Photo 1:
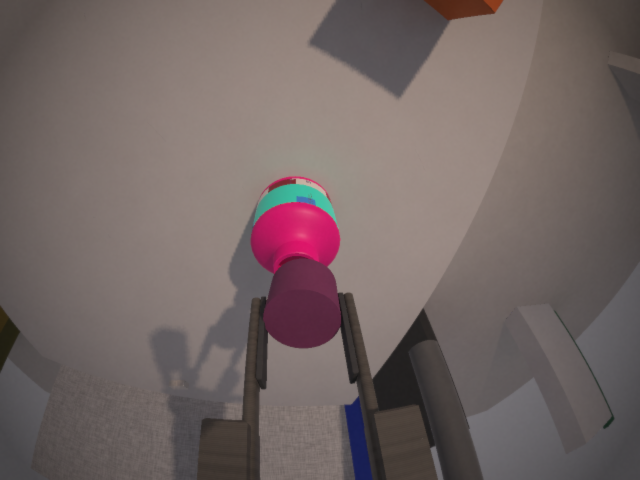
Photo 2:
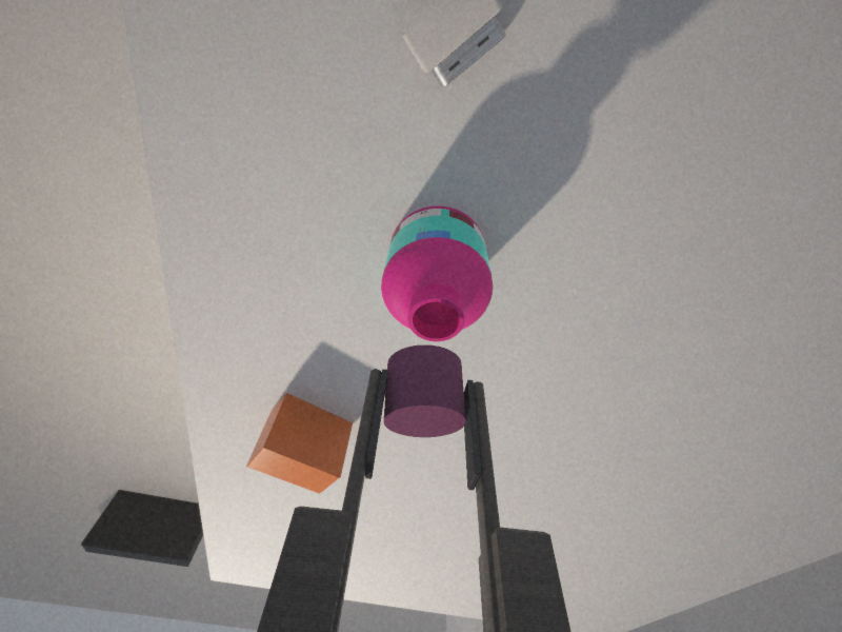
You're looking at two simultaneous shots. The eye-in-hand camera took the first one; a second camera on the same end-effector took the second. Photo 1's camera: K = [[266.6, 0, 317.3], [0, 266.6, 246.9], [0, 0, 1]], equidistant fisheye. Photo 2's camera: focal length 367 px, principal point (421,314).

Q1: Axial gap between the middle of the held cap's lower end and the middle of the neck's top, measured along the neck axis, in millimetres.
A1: 19.9 mm
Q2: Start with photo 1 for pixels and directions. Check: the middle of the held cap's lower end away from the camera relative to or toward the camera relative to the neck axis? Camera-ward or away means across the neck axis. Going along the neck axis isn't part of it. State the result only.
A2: Toward
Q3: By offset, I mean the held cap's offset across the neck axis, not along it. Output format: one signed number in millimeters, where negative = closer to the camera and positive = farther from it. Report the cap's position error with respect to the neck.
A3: -7.7
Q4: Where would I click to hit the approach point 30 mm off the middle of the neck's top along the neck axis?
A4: (298,314)
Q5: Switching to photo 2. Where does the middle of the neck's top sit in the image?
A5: (436,321)
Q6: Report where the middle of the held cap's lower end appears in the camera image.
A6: (424,364)
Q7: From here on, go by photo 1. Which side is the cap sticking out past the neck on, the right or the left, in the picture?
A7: right
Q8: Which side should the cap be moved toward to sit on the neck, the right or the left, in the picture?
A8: left
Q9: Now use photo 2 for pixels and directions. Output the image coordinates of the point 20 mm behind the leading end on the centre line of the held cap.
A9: (424,411)
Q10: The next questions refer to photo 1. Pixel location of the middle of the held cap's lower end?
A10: (303,287)
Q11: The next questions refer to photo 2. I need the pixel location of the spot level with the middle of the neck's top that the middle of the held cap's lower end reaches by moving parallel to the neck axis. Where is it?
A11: (426,333)
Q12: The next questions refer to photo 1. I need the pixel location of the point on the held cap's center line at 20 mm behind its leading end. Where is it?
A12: (302,314)
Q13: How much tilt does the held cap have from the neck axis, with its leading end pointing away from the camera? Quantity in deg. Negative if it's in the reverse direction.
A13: 13.6
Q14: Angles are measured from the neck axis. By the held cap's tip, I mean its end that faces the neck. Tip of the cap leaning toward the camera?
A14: No
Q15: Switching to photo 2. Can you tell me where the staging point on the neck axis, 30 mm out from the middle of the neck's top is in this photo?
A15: (435,371)
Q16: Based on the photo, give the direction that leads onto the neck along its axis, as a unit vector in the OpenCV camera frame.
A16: [0.04, -0.61, 0.79]
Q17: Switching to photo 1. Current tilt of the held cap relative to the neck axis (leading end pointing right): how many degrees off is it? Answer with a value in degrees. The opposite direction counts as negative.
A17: 4.1
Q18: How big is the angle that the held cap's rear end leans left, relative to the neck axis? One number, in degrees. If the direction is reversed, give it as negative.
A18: 4.1
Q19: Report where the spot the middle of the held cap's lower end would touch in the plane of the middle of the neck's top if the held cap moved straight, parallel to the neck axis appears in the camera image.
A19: (302,259)
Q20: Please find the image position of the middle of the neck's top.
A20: (296,270)
